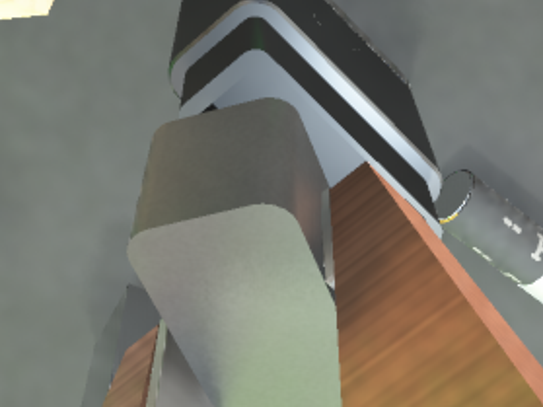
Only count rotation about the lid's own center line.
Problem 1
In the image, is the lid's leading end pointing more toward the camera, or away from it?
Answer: away
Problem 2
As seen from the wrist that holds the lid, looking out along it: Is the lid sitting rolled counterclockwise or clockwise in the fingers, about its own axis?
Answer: clockwise
